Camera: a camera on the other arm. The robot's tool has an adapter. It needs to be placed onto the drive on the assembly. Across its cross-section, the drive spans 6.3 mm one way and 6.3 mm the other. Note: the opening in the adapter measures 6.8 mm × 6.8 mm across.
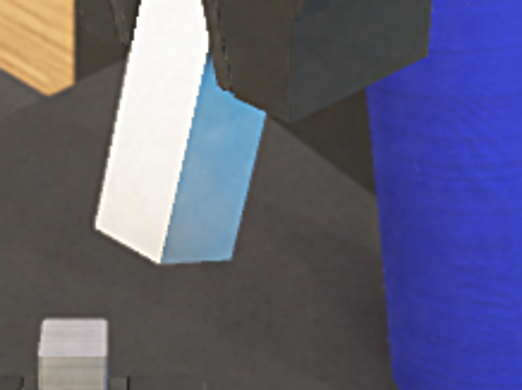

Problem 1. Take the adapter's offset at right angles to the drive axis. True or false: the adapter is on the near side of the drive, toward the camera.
False

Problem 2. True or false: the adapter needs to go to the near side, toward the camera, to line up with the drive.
True

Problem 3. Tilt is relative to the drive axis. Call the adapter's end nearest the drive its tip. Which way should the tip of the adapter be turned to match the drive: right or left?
Right

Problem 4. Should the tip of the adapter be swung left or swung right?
It should be swung right.

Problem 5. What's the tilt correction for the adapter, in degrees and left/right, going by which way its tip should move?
11° right

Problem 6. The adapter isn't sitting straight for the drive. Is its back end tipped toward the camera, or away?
Toward

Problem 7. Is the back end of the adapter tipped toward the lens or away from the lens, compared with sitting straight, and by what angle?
Toward the lens, 3°

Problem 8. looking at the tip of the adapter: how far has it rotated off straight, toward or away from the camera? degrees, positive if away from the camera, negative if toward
+3°

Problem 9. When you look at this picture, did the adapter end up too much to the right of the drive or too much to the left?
right

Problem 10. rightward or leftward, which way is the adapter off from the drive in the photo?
rightward
